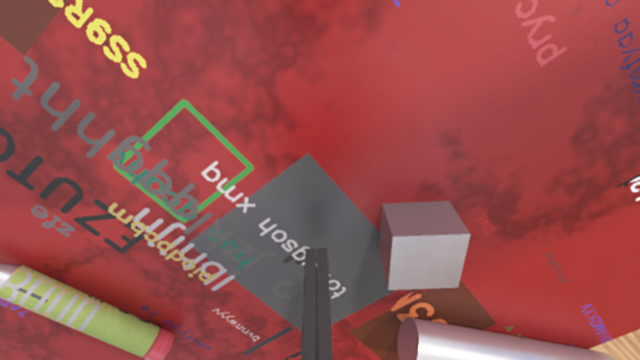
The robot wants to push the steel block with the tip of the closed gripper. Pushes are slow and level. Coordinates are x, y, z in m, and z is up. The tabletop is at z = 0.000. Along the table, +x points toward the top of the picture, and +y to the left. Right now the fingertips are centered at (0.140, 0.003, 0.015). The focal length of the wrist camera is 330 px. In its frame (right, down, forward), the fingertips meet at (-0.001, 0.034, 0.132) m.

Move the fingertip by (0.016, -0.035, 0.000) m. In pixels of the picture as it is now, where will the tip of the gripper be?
(410, 232)

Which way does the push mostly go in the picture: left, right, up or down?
right

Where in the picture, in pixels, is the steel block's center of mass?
(419, 244)

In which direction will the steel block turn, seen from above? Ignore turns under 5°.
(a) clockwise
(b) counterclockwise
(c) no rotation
a

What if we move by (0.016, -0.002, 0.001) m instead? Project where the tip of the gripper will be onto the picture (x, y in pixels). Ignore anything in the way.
(323, 235)

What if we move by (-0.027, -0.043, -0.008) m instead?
(410, 295)
